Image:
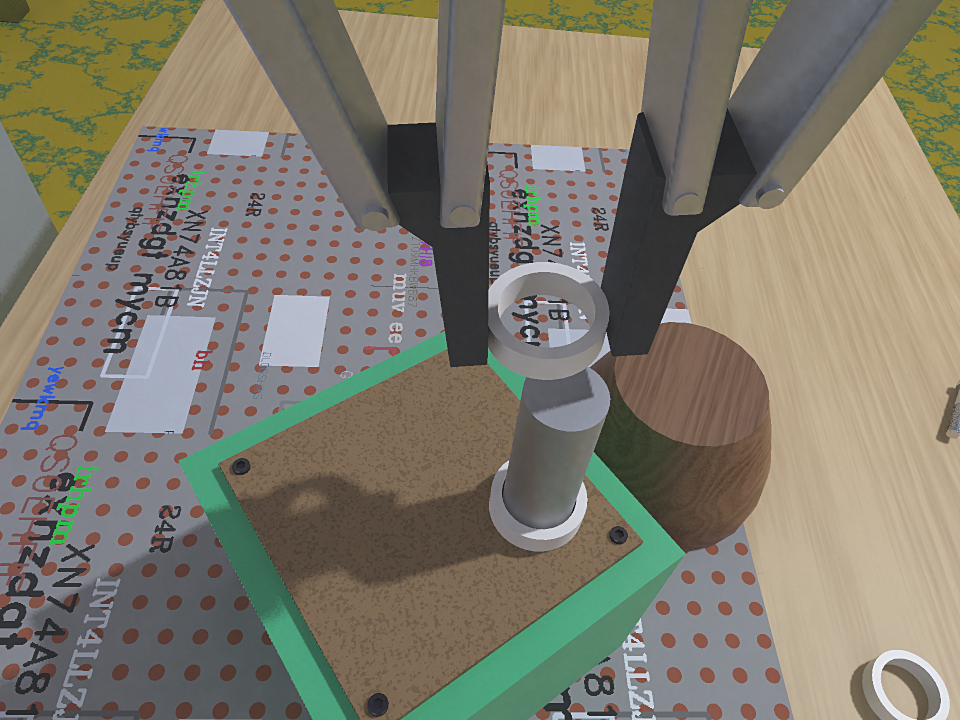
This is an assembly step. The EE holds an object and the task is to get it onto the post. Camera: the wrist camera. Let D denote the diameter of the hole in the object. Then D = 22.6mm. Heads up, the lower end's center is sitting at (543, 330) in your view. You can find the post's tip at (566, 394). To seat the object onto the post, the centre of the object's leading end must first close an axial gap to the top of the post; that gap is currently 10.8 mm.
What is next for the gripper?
Swing the object's top 3 degrees right and 4 degrees farther from the camera, pivoting on its lower end. Move the object 0.009 m right and 0.009 m closer to the camera. Then slide it straight on.
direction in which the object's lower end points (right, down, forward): [0.00, 0.58, 0.82]
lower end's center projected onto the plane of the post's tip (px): (538, 358)
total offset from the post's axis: 0.013 m
